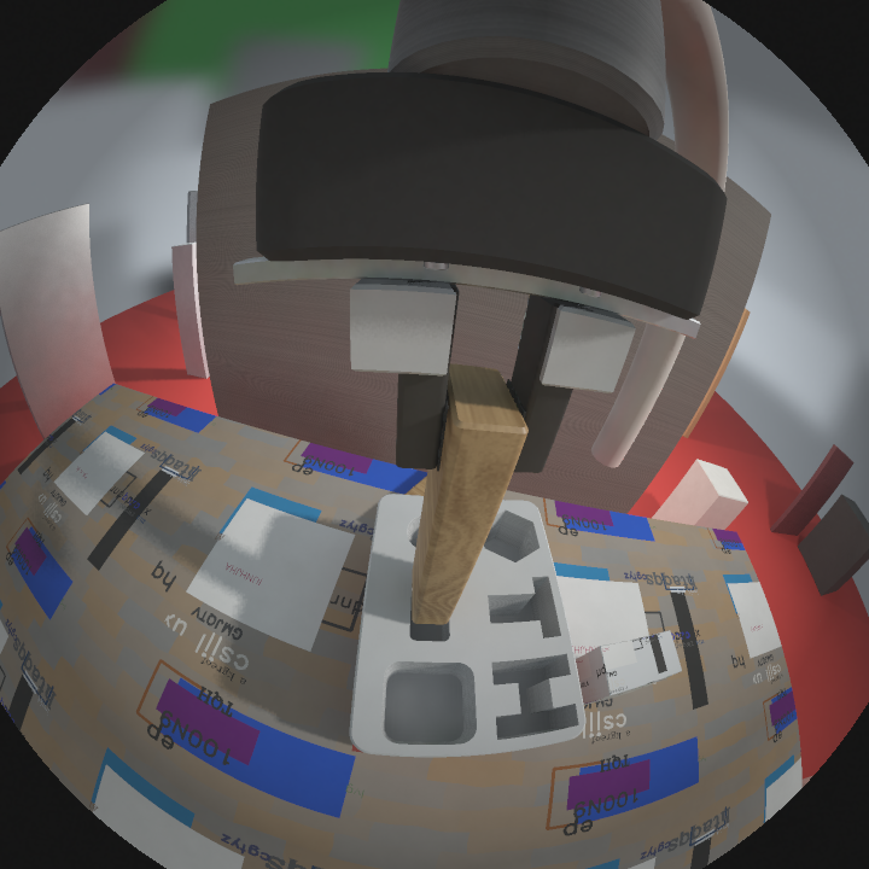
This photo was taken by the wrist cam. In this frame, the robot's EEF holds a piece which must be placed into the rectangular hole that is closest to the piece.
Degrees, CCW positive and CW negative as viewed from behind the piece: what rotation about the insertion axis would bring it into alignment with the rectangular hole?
-2°
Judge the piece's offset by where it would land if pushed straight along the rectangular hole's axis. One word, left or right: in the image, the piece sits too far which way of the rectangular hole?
left
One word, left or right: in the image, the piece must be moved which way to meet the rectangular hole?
right
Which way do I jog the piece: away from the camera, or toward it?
toward
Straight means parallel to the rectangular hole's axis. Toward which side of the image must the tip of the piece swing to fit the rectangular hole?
Right
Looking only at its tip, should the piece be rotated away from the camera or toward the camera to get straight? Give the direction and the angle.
Away from the camera, 2°
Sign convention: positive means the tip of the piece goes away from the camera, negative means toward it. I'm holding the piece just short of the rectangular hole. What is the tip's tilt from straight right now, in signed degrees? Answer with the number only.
-2
